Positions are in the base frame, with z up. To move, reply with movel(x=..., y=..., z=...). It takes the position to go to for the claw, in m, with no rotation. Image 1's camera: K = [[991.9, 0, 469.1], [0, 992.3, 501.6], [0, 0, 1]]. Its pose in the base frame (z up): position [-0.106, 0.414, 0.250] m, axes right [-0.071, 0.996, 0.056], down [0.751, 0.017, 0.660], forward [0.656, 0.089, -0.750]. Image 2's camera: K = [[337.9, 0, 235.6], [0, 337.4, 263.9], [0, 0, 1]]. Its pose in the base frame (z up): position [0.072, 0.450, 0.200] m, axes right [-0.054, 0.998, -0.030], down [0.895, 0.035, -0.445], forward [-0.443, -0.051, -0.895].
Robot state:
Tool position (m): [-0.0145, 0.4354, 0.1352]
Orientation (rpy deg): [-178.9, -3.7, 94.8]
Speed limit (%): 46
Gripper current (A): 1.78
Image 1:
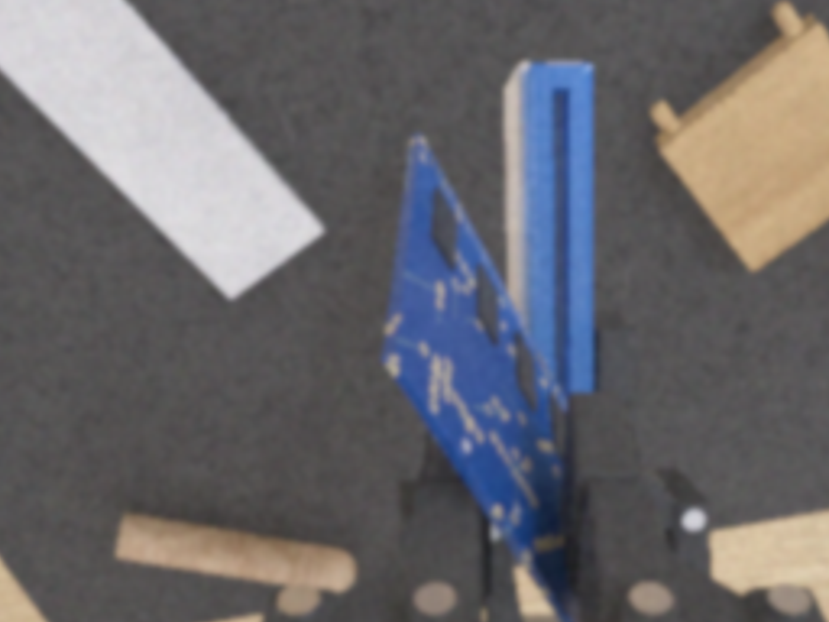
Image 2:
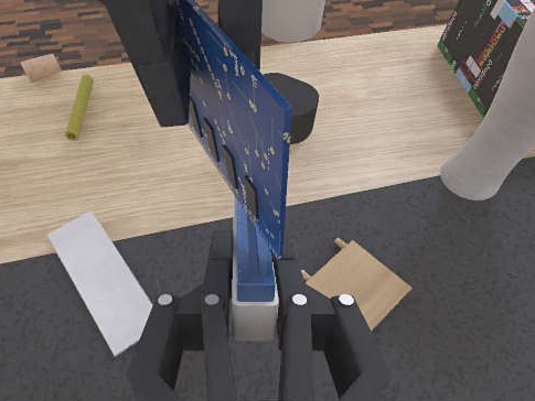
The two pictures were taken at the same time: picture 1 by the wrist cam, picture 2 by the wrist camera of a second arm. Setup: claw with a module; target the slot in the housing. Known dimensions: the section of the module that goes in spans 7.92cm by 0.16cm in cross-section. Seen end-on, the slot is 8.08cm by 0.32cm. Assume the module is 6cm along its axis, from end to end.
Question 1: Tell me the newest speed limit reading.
46%
